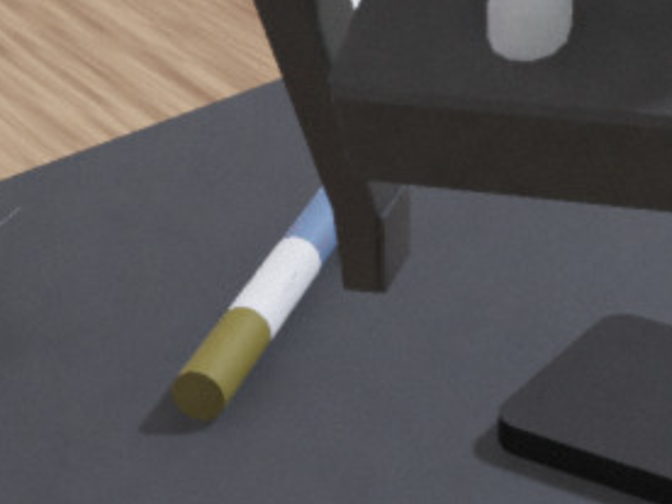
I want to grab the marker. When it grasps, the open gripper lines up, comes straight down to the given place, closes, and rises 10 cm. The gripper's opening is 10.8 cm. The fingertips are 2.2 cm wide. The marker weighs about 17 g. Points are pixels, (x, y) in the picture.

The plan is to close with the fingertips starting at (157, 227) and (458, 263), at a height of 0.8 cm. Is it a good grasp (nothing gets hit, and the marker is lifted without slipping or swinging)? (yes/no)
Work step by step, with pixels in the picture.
Way in: clear.
The fingers overlap it by 0.9 cm from their tips.
Width at the pads: 1.6 cm
Once gripped, the pads press on it head-on.
Weight: about 17 g
Center of mass: (278, 285), 3.1 cm horizontally from the middle of where it's gripped
The pads can hold that.
Answer: yes
